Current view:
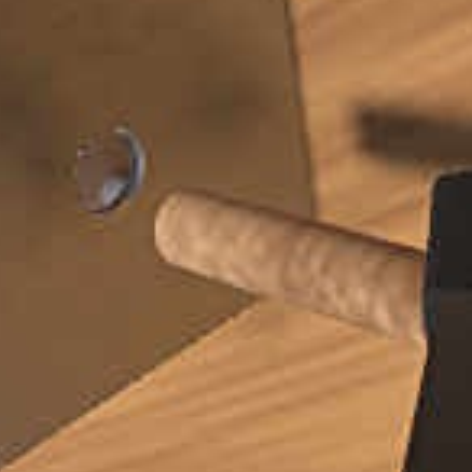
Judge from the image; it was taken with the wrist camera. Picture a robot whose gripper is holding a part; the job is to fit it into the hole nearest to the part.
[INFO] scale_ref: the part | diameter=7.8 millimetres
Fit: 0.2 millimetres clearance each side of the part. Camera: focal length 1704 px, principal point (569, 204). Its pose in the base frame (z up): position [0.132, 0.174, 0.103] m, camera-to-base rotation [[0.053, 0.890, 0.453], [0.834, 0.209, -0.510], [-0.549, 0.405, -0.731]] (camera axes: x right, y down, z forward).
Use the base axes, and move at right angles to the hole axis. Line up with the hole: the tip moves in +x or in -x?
-x
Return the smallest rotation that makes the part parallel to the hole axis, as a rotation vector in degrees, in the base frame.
[-8, 0, -6]
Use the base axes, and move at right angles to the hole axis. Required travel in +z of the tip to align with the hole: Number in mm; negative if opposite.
-0.8
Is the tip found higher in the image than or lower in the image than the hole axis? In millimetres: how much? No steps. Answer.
Lower, 2.9 mm
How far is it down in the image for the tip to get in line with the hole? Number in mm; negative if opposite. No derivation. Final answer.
-2.9
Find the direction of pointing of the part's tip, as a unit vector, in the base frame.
[0.10, -0.99, -0.14]
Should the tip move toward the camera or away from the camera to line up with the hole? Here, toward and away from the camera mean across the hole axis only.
Toward
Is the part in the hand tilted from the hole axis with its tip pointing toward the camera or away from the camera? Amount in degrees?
Away, 10°
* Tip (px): (189, 227)
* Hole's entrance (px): (109, 172)
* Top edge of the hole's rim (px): (122, 132)
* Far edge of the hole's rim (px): (138, 181)
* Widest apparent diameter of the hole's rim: 85 px
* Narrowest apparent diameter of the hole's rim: 62 px
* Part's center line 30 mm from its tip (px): (403, 292)
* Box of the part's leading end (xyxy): [154, 186, 222, 267]
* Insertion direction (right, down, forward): [-0.83, -0.21, 0.51]
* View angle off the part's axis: 38°
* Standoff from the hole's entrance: 10.9 mm
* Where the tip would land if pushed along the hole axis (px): (108, 202)
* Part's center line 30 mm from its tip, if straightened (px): (441, 302)
